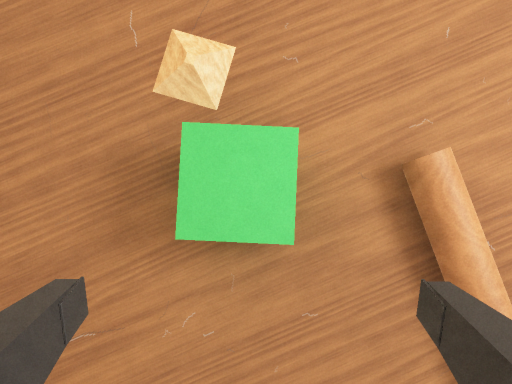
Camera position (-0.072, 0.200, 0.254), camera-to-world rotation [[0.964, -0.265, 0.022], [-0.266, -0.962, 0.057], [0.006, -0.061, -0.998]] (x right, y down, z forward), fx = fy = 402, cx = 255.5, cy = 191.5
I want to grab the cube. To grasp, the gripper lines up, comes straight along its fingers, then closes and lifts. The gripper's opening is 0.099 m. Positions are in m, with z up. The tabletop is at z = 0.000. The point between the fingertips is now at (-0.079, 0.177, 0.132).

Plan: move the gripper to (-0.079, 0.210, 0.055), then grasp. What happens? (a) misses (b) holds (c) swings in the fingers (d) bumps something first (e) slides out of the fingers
b
